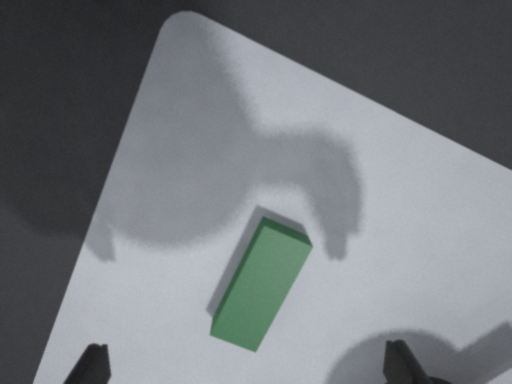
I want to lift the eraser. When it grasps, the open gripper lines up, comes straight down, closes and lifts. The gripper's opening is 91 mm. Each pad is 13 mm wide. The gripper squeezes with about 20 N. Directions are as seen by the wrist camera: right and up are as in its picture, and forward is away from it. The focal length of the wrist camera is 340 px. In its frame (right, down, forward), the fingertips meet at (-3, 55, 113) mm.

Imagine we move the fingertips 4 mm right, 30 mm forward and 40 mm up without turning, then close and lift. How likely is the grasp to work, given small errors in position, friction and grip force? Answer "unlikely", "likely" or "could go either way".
could go either way

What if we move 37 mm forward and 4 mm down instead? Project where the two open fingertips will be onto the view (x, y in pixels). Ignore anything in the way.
(145, 326) and (352, 324)

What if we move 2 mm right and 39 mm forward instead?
(153, 316) and (356, 313)
